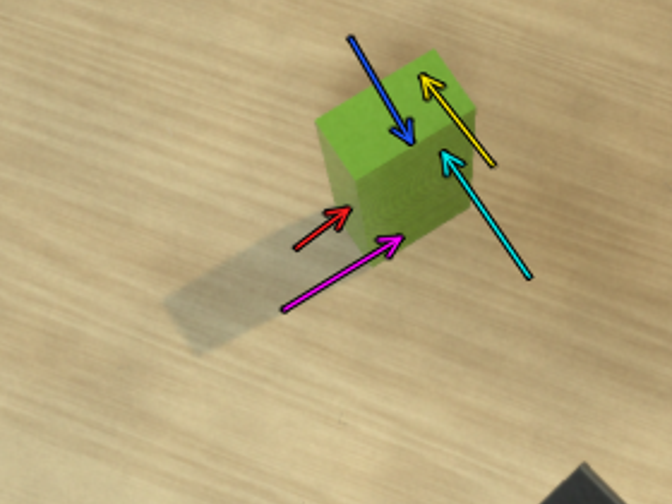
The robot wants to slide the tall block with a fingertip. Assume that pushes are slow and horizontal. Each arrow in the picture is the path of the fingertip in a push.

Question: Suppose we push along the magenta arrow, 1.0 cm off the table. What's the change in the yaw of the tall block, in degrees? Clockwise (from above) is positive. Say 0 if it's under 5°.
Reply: -20

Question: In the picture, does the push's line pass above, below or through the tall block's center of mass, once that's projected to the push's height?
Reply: Below it

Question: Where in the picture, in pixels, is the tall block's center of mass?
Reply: (400, 168)

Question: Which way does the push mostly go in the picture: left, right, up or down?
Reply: right

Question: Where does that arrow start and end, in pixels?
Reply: From (284, 309) to (400, 238)
